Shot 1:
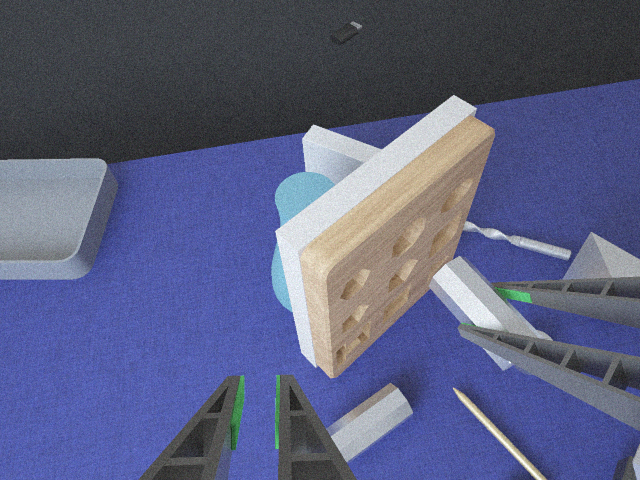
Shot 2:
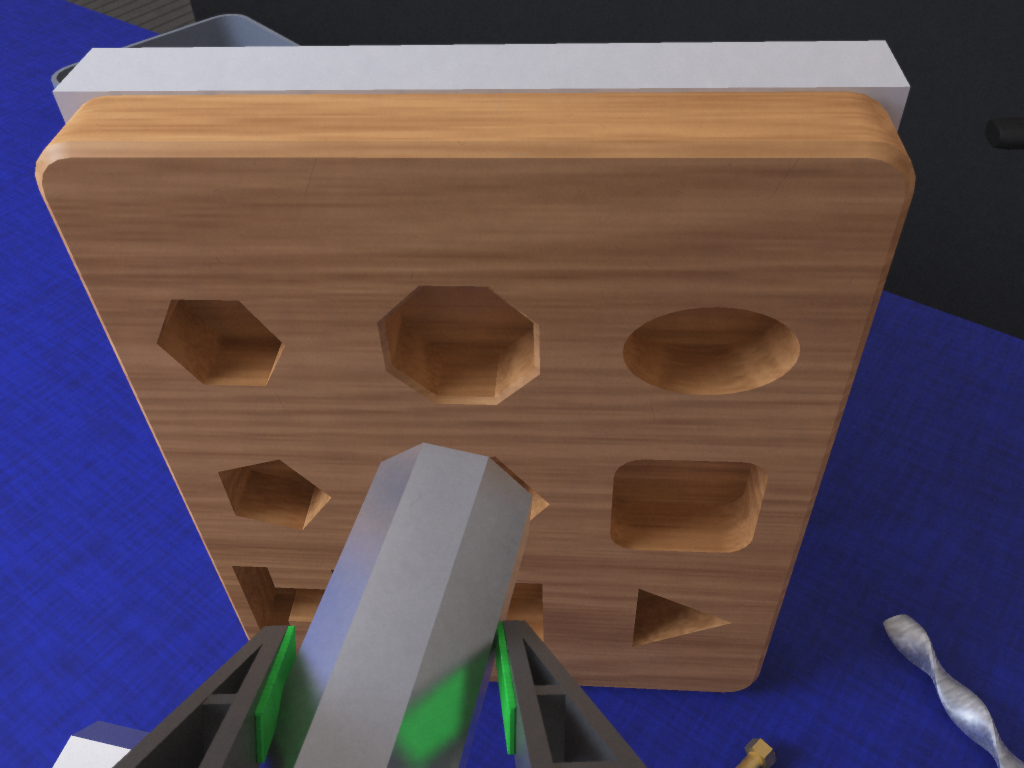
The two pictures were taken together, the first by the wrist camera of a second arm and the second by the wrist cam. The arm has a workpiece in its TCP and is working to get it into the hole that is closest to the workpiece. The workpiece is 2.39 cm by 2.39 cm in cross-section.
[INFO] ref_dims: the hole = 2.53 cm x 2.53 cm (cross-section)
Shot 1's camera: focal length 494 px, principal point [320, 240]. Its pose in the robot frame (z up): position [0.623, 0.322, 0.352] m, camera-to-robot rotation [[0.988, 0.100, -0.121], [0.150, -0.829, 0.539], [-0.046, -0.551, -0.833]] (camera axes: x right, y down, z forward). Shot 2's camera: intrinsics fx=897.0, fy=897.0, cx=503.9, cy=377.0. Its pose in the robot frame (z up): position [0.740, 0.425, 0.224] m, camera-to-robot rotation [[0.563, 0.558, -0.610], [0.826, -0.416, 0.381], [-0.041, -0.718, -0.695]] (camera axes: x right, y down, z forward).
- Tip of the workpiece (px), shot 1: [447, 271]
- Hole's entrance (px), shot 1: [409, 237]
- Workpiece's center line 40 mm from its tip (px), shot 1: [499, 328]
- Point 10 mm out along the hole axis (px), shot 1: [422, 248]
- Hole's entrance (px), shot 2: [460, 348]
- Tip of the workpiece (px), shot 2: [455, 498]
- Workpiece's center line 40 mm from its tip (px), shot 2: [368, 749]
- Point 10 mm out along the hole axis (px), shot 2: [453, 389]
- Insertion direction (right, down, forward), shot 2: [0.07, -0.70, 0.71]
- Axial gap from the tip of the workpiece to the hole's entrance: 26.9 mm
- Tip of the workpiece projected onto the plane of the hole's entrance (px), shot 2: [472, 377]
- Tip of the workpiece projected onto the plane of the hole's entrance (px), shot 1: [409, 242]

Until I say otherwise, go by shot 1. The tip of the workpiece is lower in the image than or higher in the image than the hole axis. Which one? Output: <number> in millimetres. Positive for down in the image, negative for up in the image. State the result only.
1.9

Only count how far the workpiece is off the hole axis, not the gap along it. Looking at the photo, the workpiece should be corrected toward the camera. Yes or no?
Yes

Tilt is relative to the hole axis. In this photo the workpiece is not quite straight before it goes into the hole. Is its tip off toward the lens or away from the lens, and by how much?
Away from the lens, 3.8°

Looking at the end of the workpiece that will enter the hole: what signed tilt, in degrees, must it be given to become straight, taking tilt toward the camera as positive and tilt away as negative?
3.8°

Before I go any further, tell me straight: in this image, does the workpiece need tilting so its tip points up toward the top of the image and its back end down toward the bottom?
No

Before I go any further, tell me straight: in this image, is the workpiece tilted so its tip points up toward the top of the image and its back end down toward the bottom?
Yes

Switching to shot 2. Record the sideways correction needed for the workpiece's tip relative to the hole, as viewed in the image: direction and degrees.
Left, 9.3°

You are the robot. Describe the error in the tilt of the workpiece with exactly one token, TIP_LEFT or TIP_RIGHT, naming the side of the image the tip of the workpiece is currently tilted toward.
TIP_RIGHT

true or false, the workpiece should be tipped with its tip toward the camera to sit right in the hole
false

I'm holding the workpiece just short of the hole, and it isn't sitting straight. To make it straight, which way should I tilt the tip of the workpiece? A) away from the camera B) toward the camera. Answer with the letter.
A
